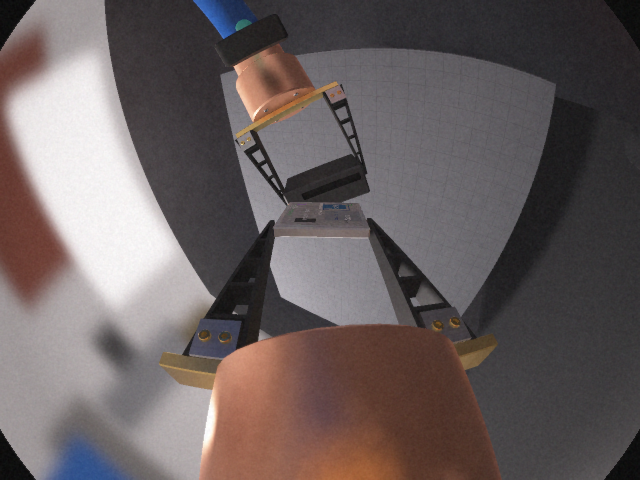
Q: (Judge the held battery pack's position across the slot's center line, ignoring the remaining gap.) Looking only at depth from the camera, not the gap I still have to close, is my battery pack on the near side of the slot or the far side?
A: It's on the far side.
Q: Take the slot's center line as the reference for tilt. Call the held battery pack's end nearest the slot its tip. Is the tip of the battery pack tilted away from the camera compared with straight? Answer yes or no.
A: yes
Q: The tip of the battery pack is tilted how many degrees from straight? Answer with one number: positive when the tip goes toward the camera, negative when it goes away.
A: -10°
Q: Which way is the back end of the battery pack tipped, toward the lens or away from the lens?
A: Toward the lens
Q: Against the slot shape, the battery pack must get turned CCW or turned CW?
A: CCW
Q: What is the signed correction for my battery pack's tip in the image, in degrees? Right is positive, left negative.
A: -3°
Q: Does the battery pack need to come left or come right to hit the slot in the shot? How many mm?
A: Right, 10.2 mm
